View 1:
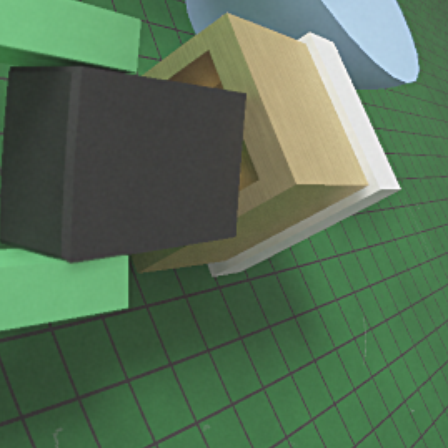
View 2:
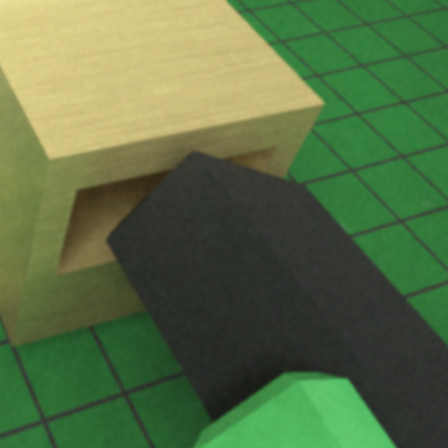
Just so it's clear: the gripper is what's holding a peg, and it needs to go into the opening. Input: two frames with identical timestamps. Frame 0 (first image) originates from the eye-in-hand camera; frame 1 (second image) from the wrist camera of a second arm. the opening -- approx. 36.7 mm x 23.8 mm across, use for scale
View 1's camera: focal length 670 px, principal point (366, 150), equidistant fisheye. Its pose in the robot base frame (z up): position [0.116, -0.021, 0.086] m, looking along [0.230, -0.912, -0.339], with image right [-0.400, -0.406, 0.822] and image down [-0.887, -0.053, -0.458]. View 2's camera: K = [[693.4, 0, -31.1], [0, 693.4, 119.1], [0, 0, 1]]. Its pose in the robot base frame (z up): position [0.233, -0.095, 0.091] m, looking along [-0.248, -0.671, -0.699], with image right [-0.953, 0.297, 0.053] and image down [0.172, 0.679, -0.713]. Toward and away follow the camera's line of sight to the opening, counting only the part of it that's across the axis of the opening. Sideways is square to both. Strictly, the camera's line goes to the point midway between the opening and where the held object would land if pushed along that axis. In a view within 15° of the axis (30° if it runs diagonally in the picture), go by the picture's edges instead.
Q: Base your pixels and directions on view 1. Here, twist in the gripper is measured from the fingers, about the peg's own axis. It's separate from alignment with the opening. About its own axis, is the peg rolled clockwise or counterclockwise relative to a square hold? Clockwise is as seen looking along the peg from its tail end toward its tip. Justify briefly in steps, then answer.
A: Across its tip, its midline runs from (203, 225) to (212, 96)
Square in the fingers, that would run from (206, 226) to (209, 96)
So it's rolled about 3° clockwise
Answer: clockwise
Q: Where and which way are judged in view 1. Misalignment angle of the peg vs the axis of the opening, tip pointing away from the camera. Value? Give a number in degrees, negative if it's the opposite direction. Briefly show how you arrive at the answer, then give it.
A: Tip at (207, 161)
50 mm back along its center line: (53, 160)
If it were straight, that would be at (50, 150)
The difference has a component of 3.5 px towards the camera
At about 3.24 px/mm, that's 3.5 / 3.24 = 1.1 mm
Its tail end leans asin(1.1 / 50) = 1° that way, so its tip points away from the camera
Answer: +1
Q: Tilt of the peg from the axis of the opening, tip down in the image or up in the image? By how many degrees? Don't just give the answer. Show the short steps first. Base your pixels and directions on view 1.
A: Tip at (207, 161)
50 mm back along its center line: (53, 160)
If it were straight, that would be at (50, 150)
The difference has a component of 9.3 px down in the image
At about 5.3 px/mm, that's 9.3 / 5.3 = 1.8 mm
Its tail end leans asin(1.8 / 50) = 2° that way, so its tip points up in the image
Answer: up, 2°
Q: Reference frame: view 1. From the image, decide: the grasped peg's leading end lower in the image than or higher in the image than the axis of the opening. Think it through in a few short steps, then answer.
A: Tip at (207, 161), opening at (198, 134)
Gap along the axis ≈ 0.9 mm
Pushed straight in, it lands at (209, 161)
Its miss has a component of 25.7 px down in the image
Scale that way ≈ 3.99 px/mm
Offset = 25.7 / 3.99 = 6.4 mm
Answer: lower
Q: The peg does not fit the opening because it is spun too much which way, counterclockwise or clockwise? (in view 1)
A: clockwise
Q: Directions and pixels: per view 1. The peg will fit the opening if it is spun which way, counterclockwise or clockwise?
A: counterclockwise
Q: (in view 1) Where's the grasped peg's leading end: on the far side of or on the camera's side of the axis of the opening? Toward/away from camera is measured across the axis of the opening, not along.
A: camera's side
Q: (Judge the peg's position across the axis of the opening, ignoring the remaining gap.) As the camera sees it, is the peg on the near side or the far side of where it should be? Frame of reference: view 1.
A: the near side
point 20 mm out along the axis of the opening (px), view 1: (144, 128)
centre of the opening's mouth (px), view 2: (162, 212)
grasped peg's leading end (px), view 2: (205, 206)
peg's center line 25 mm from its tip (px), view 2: (298, 331)
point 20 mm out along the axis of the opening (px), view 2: (225, 313)
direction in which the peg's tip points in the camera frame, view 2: [-0.34, -0.67, 0.66]
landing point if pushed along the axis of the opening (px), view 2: (202, 202)
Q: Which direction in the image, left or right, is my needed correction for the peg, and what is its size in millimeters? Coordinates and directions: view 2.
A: Left, 6.7 mm
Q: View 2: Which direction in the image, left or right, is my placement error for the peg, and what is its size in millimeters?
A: Right, 6.7 mm
